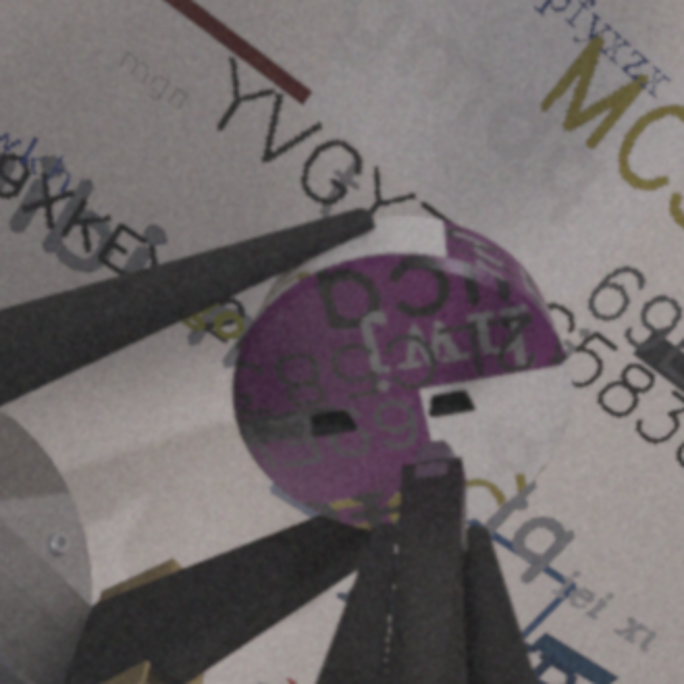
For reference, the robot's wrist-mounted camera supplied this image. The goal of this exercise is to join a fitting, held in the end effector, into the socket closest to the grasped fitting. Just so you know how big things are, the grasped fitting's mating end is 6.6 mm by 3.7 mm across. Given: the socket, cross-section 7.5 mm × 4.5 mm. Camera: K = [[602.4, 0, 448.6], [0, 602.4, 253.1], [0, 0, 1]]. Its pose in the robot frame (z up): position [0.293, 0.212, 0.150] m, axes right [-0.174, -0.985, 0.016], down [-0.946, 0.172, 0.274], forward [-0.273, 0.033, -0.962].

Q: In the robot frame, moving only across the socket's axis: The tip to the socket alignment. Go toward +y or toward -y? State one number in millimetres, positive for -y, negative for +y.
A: 3.0
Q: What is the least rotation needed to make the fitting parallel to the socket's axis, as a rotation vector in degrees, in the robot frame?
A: [1, -4, 0]
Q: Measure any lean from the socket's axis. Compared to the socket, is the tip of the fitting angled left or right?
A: Right.
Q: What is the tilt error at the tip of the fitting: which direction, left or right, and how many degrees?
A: Right, 2°
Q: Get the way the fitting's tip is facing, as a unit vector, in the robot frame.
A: [0.07, -0.02, -1.00]
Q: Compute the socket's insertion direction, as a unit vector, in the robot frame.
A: [0.14, 0.00, -0.99]
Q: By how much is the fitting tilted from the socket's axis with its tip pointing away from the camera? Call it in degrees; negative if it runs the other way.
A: 3
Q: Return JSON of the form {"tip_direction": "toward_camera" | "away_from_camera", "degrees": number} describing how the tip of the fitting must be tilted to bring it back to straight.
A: {"tip_direction": "toward_camera", "degrees": 3}
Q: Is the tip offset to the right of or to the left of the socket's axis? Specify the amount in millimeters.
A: 2.7 mm left
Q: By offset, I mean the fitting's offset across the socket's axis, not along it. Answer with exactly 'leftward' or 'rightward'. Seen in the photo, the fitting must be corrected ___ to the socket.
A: rightward
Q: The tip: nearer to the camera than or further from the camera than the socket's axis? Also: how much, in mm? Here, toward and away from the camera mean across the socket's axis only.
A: 2.7 mm further
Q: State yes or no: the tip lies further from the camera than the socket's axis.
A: Yes
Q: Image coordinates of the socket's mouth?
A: [450, 403]
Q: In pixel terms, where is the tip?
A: [434, 448]
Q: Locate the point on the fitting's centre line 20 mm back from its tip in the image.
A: [431, 560]
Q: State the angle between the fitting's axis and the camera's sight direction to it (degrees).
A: 38
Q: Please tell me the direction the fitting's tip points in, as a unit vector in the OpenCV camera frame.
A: [-0.01, -0.35, 0.94]
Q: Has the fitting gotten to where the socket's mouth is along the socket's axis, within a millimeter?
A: No
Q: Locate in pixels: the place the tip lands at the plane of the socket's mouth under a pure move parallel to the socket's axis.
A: [434, 418]
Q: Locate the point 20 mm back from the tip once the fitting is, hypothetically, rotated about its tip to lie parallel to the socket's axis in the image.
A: [437, 568]
